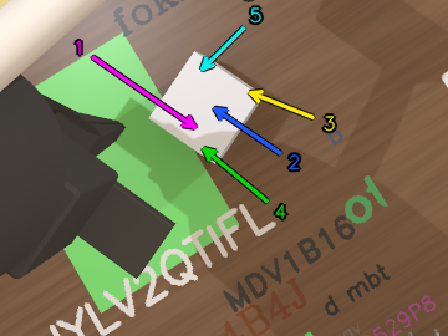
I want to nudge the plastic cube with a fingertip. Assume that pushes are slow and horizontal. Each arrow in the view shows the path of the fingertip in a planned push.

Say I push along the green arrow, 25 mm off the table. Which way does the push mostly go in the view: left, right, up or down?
left

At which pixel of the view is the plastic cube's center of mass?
(209, 106)

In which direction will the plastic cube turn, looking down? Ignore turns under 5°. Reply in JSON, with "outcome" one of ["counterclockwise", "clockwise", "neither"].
{"outcome": "clockwise"}
